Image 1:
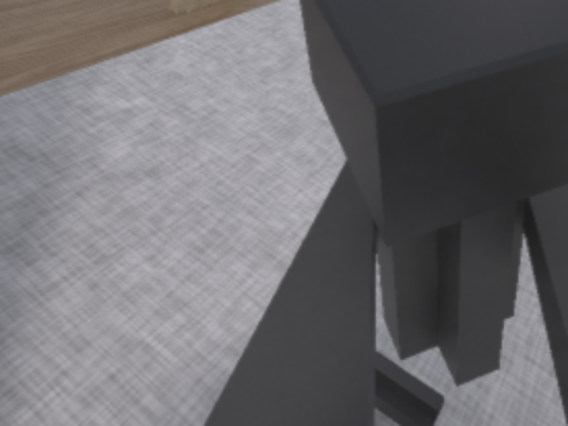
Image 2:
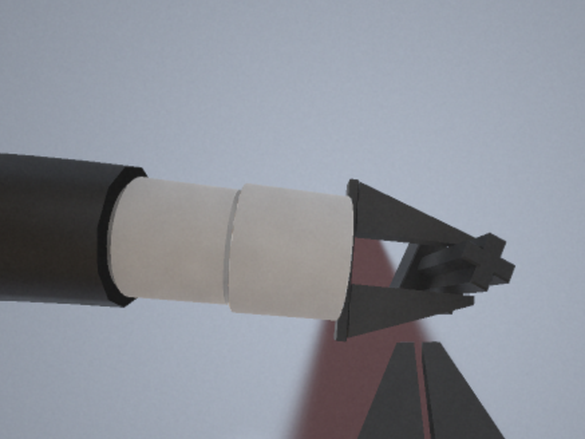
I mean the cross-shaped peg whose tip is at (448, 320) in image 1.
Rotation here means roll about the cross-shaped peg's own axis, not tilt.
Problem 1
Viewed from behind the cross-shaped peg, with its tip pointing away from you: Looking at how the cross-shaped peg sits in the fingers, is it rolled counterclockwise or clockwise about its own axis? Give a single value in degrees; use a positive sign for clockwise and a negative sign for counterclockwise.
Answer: -21.3
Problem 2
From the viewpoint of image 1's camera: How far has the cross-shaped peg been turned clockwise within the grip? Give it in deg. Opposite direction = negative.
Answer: -21.3
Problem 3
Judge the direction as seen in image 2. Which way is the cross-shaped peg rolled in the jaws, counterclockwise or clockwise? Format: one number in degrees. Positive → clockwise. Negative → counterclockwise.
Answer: 21.3
